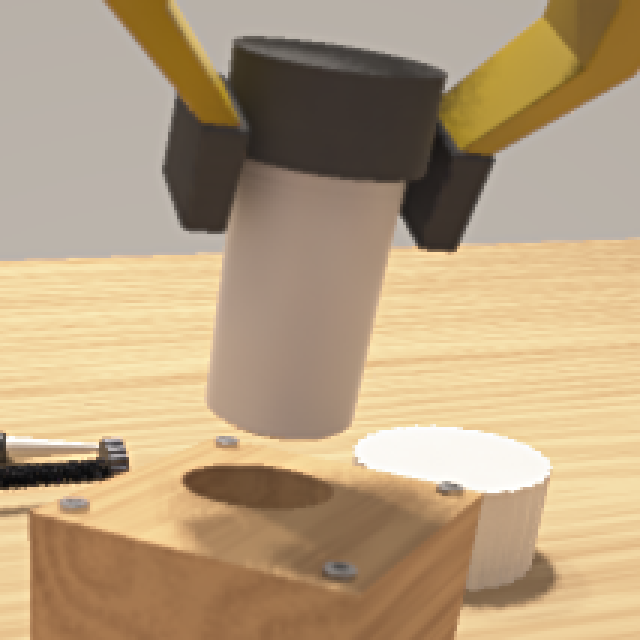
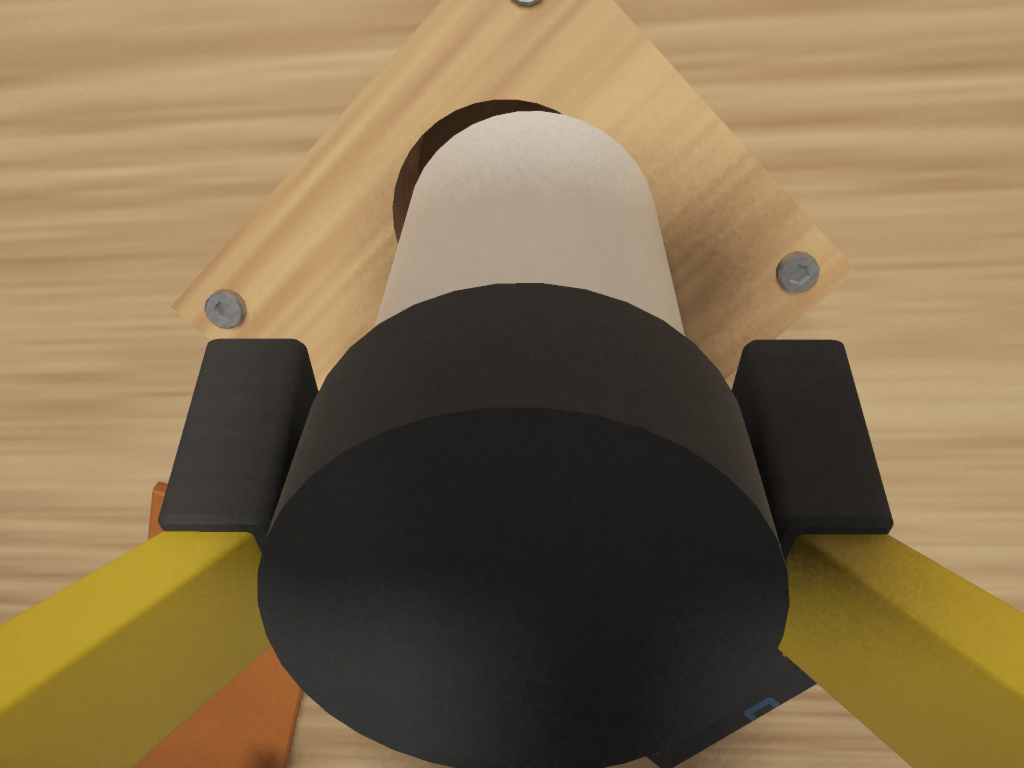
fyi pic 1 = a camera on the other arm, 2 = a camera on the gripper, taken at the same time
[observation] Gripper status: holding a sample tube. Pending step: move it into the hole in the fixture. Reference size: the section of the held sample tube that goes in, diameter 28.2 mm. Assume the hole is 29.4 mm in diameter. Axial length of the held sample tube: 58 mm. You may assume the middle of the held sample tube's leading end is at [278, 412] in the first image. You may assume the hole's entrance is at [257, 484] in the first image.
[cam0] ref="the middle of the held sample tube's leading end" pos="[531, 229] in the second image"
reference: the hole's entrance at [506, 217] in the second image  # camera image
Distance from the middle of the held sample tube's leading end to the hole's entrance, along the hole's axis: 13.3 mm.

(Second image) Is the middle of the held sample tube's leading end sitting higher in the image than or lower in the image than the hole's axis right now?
higher
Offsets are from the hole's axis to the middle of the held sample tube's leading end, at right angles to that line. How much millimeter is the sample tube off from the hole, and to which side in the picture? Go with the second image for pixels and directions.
3.4 mm to the right
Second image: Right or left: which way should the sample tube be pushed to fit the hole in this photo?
It should be pushed to the left.
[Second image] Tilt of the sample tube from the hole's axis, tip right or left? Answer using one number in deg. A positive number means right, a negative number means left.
-1
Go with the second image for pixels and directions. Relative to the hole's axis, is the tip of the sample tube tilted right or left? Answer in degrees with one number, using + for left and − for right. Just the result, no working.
1
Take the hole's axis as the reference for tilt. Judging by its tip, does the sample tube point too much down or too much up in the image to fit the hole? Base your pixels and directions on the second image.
up
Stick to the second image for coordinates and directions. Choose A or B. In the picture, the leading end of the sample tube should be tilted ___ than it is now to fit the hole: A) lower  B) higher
A
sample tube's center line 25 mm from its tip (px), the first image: [301, 275]
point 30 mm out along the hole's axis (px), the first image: [273, 320]
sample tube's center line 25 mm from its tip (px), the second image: [528, 346]
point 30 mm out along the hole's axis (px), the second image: [493, 295]
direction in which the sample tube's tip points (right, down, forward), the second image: [0.03, -0.57, 0.82]
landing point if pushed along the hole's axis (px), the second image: [533, 200]
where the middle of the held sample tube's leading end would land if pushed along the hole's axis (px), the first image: [270, 481]
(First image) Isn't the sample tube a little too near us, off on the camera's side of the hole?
No
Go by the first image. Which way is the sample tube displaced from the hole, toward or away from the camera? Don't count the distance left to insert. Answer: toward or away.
away
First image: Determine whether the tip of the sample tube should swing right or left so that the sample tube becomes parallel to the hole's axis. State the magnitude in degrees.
4° right
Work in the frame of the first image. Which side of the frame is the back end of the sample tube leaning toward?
Right
